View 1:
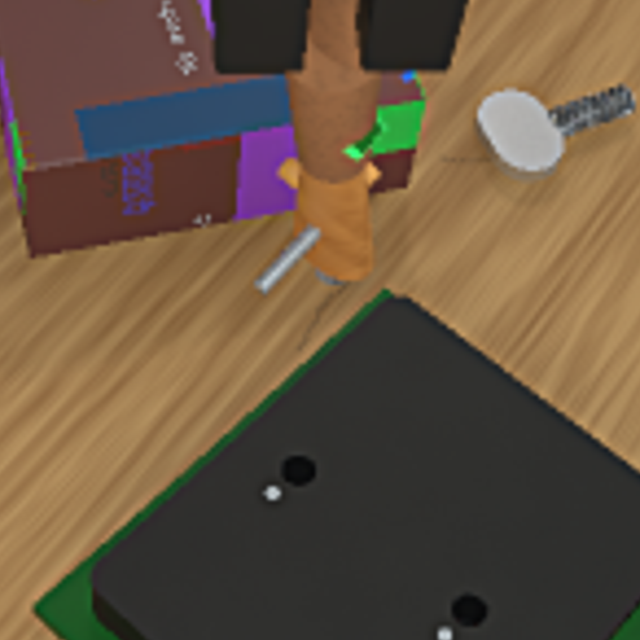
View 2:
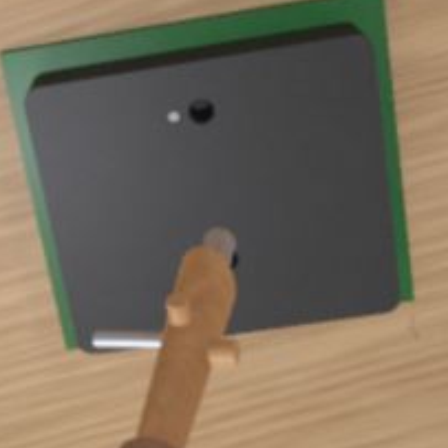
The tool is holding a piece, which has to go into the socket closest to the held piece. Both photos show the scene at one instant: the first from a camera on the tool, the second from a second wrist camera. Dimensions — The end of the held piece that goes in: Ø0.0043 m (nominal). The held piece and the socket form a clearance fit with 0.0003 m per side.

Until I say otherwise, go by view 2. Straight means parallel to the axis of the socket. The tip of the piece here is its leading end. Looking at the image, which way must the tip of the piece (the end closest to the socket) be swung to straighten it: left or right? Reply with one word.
left
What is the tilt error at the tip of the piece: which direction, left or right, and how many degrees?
Right, 15°
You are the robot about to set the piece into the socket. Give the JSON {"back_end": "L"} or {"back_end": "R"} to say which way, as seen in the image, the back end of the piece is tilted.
{"back_end": "L"}
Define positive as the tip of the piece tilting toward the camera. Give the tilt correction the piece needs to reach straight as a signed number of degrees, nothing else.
-7
